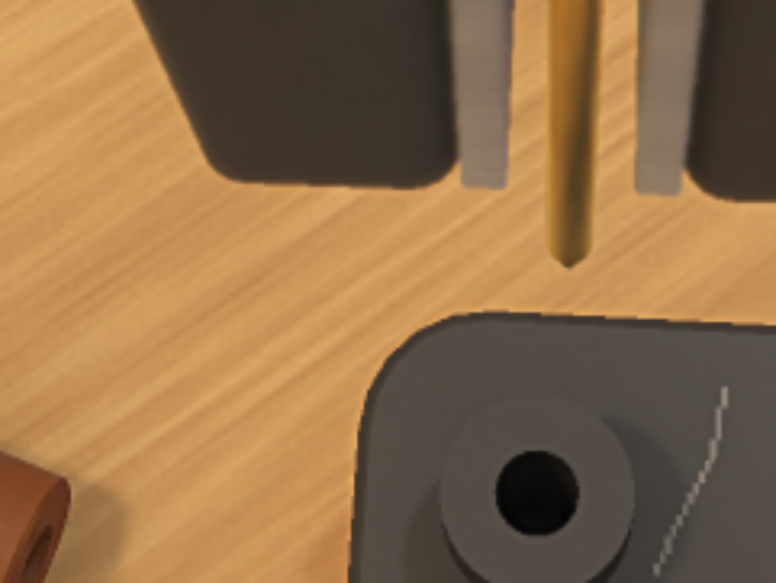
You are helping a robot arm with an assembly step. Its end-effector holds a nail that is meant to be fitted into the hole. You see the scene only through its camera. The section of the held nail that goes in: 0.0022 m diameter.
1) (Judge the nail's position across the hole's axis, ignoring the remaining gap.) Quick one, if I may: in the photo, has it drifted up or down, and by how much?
Up, 2.8 mm
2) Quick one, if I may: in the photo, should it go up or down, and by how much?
Down, 2.8 mm
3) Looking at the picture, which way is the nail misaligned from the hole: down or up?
Up
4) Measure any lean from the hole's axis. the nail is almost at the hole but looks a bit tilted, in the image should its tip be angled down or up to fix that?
its tip should be angled up.
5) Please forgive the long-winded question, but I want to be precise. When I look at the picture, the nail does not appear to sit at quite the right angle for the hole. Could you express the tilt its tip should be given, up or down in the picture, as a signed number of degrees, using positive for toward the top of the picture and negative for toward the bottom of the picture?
+6°
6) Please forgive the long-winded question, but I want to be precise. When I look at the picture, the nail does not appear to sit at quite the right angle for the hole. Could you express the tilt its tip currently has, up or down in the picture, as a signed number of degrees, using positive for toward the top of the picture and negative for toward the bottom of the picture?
-6°
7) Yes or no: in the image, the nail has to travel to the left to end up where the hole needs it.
Yes
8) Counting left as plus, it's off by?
-1.6 mm
